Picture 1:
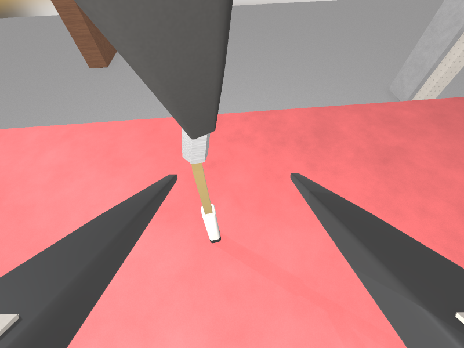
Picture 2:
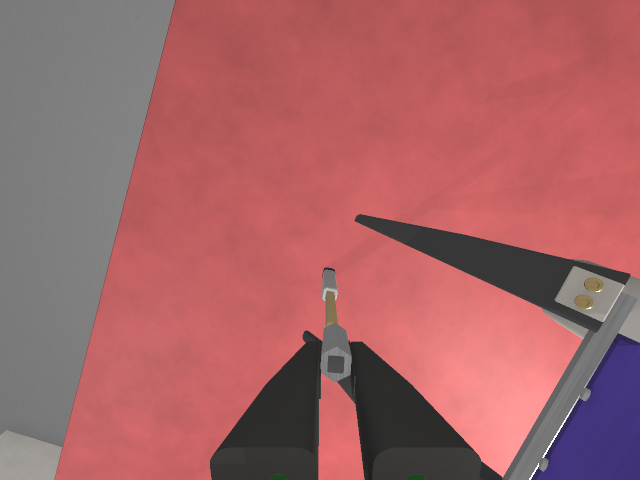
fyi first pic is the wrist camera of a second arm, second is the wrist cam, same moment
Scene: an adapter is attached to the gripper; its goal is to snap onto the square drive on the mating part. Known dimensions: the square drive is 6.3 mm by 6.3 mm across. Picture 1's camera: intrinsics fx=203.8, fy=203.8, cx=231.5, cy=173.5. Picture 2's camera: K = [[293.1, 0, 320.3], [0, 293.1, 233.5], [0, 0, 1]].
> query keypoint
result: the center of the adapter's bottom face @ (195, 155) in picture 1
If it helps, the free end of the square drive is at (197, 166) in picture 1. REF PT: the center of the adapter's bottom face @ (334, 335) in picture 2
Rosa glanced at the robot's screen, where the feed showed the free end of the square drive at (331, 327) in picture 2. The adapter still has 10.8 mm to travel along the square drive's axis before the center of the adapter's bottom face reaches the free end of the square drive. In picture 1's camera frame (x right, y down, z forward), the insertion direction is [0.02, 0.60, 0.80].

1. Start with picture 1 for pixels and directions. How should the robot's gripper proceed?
Tilt the adapter's back end 12° to the left and 3° toward the viewer, pivoting on its leading end. Roll it 7° clockwise, as seen from its back end. Move the adapter 0.1 cm to the left and 0.1 cm away from the viewer. Then push it straight on.
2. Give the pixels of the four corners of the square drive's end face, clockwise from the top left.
(191, 163), (201, 161), (203, 169), (192, 171)
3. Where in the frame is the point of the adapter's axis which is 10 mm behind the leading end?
(196, 141)
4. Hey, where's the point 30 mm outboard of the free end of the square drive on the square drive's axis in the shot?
(187, 127)
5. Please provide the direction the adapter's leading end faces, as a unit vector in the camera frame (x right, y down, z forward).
[-0.16, 0.67, 0.72]
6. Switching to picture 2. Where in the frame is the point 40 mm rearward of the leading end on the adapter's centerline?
(335, 360)
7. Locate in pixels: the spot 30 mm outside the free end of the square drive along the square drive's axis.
(333, 354)
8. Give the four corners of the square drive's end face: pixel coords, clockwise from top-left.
(327, 321), (337, 323), (335, 333), (325, 331)
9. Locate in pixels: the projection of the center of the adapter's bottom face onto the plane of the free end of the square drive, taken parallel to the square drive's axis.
(333, 326)
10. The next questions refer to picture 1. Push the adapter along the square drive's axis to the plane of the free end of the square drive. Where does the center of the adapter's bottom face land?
(198, 167)
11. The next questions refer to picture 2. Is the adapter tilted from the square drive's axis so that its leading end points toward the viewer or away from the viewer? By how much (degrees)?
Away, 12°
